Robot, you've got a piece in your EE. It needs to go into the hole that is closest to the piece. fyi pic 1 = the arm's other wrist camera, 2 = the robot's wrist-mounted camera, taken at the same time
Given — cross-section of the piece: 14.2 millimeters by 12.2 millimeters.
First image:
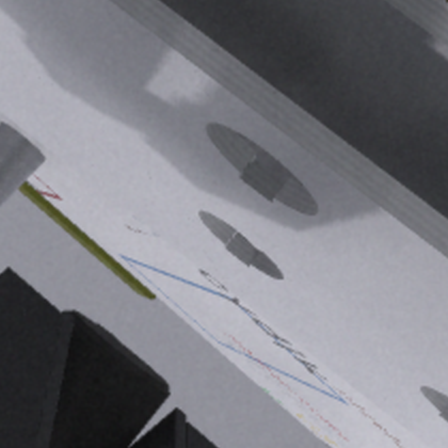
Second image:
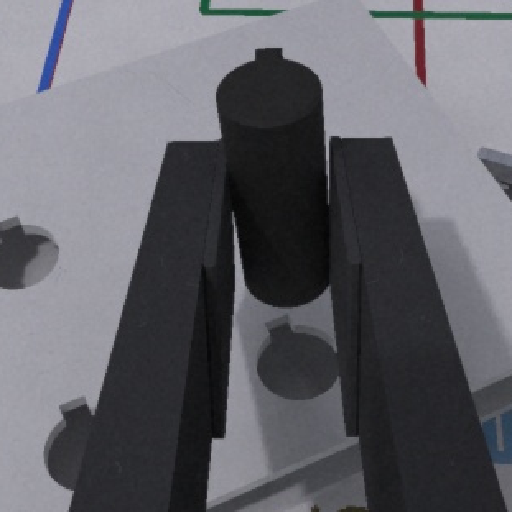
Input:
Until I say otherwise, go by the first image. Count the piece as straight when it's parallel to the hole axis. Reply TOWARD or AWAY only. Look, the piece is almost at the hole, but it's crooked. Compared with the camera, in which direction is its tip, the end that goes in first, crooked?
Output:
TOWARD
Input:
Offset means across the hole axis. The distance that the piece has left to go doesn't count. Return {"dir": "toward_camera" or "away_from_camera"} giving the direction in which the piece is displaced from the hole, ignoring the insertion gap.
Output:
{"dir": "away_from_camera"}
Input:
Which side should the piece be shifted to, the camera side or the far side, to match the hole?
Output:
The camera side, 2.7 mm.
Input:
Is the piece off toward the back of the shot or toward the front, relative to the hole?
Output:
Toward the back
